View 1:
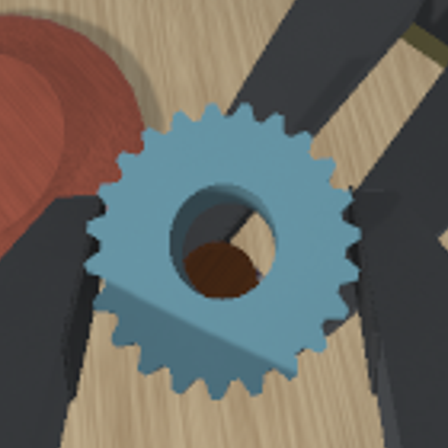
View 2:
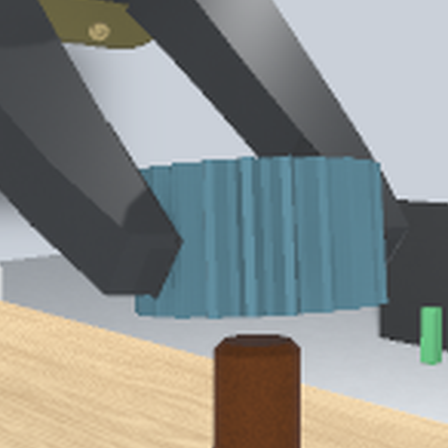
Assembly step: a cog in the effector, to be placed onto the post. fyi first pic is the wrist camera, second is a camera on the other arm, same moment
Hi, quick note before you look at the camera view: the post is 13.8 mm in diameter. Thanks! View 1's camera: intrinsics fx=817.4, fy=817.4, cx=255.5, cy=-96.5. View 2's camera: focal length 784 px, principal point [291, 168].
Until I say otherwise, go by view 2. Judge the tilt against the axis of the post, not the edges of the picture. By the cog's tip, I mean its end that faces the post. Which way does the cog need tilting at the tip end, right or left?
Left
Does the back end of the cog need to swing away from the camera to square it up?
No
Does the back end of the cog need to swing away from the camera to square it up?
No
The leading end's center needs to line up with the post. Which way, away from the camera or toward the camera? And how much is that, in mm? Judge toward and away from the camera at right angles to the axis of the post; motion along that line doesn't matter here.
4.6 mm away
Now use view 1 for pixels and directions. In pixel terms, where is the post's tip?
[216, 285]
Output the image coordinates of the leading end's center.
[228, 251]
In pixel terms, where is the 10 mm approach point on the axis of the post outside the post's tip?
[213, 277]
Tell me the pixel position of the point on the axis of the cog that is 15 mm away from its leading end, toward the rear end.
[224, 243]
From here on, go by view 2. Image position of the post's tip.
[257, 339]
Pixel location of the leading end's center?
[262, 306]
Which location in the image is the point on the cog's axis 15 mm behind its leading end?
[258, 206]
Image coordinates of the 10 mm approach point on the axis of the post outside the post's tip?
[257, 275]
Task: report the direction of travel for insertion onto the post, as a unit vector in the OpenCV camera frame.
[0.00, 1.00, -0.04]
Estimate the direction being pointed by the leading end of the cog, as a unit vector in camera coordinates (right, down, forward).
[0.04, 0.99, -0.09]
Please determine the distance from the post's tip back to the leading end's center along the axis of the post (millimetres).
5.9
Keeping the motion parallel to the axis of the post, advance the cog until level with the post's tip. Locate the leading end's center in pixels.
[262, 345]
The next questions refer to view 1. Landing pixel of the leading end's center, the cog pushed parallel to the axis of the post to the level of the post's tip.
[229, 257]
